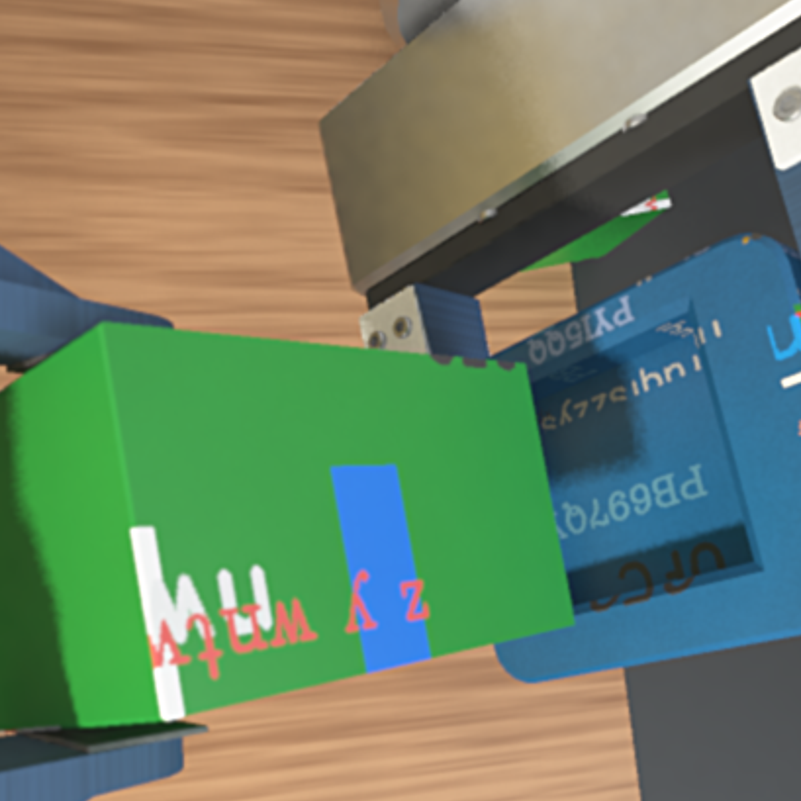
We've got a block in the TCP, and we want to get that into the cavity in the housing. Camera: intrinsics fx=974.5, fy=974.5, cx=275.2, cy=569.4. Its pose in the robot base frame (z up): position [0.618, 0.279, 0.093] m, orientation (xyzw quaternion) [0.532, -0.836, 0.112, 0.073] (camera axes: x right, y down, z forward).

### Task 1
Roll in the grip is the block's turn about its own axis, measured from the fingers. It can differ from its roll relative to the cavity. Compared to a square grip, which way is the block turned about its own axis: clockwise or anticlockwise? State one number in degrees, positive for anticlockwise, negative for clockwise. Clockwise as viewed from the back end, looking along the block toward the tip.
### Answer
10
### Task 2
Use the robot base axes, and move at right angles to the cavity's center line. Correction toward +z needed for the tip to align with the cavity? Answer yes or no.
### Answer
Yes
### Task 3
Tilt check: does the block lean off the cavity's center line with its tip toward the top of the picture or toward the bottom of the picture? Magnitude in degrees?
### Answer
Up, 3°
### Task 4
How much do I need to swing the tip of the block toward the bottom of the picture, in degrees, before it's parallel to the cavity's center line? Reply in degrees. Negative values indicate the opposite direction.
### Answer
3
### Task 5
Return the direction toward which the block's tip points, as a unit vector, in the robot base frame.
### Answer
[-0.24, -0.86, -0.46]
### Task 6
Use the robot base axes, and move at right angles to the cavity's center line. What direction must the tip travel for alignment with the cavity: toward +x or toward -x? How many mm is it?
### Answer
+x, 3.9 mm
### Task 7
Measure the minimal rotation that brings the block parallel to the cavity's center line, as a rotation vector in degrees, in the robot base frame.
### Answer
[0, 1, -3]
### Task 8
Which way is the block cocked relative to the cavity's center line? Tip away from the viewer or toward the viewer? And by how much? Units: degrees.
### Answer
Away, 1°
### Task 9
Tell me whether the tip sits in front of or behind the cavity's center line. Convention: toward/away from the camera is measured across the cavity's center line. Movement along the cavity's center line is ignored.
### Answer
Behind
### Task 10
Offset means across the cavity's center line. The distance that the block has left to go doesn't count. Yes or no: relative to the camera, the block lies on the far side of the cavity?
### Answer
Yes
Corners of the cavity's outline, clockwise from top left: [477, 404], [682, 309], [749, 562], [525, 616]
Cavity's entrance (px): [598, 474]
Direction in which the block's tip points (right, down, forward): [0.74, -0.09, 0.67]
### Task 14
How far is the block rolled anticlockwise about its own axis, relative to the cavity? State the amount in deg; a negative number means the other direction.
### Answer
-5
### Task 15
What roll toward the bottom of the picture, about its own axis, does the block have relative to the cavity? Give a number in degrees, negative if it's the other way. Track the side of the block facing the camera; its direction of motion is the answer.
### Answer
5
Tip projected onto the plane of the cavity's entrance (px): [541, 519]
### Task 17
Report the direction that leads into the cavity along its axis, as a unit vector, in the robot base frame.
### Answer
[-0.29, -0.84, -0.46]
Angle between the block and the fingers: 3°
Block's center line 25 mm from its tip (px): [349, 527]
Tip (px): [446, 519]
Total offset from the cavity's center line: 14.7 mm
